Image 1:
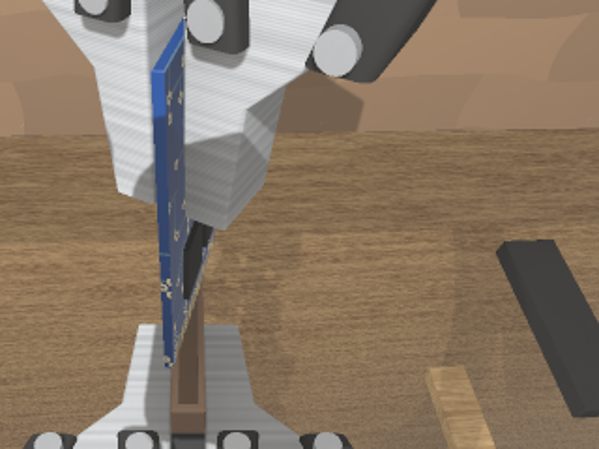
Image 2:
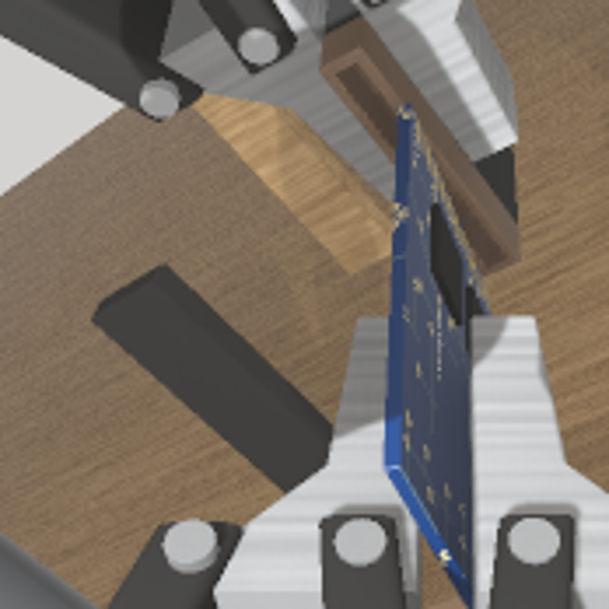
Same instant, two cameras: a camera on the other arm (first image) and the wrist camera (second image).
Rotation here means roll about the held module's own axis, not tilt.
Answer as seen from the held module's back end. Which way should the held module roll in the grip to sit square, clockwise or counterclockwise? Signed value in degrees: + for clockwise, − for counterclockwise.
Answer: 17.1

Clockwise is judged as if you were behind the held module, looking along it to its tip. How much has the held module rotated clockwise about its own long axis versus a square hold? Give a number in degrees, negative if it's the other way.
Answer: -17.1

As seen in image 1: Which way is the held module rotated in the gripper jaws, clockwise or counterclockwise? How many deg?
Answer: Counterclockwise, 17.1 degrees

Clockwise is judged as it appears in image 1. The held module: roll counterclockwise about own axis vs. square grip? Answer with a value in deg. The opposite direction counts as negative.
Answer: 17.1
